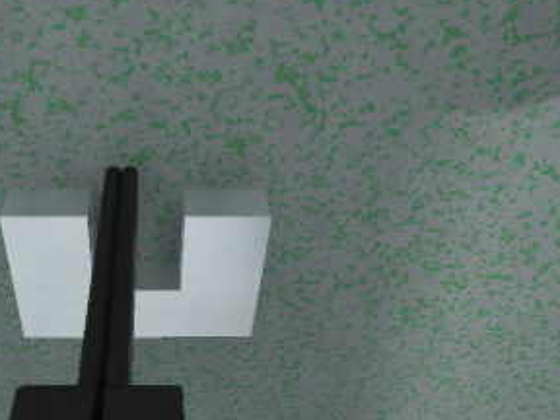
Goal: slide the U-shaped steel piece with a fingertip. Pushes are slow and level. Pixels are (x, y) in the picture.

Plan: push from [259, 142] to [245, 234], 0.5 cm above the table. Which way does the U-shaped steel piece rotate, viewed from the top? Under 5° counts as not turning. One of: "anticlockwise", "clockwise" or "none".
clockwise
